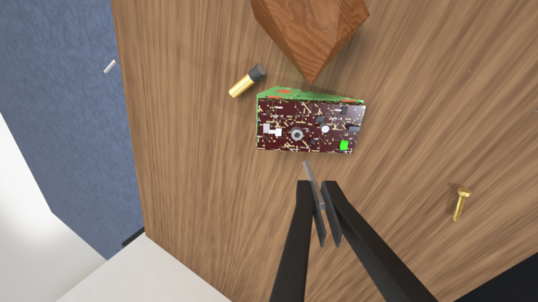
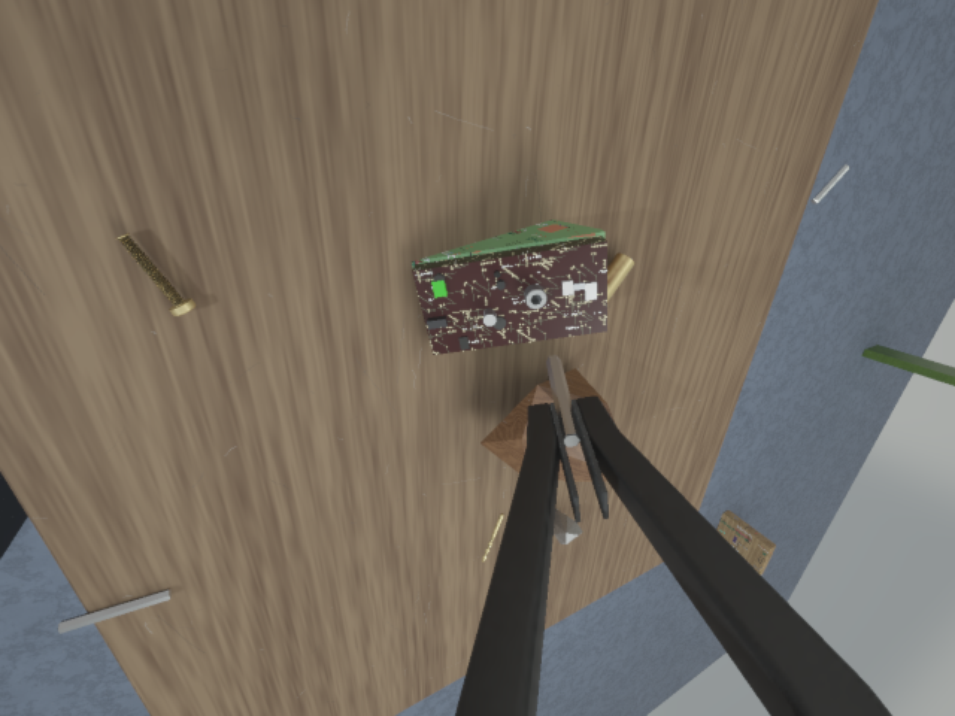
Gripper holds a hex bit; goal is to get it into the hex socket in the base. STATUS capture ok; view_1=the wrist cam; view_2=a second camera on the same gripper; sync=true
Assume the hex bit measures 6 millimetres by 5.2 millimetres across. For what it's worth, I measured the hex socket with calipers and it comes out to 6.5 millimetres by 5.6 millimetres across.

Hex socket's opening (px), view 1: (297, 135)
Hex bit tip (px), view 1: (306, 163)
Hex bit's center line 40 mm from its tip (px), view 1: (319, 200)
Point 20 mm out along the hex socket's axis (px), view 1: (299, 145)
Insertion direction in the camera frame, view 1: [0.00, -0.49, 0.87]
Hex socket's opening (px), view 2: (536, 299)
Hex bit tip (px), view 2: (553, 360)
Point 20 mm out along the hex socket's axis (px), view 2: (541, 316)
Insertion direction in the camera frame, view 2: [0.00, -0.50, 0.87]
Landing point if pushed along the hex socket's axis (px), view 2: (536, 305)
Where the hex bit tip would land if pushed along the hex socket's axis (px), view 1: (297, 132)
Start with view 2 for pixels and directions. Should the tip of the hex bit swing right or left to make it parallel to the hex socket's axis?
Left
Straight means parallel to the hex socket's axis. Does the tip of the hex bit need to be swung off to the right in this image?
No.
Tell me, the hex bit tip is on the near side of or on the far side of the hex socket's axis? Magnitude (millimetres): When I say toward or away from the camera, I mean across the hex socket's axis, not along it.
Far side, 3 mm
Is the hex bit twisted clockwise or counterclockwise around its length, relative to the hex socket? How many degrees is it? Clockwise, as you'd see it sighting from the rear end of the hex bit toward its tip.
Unclear from this view: probably between 26 degrees clockwise and 7 degrees counterclockwise. I'd look again from closer, or from another side.
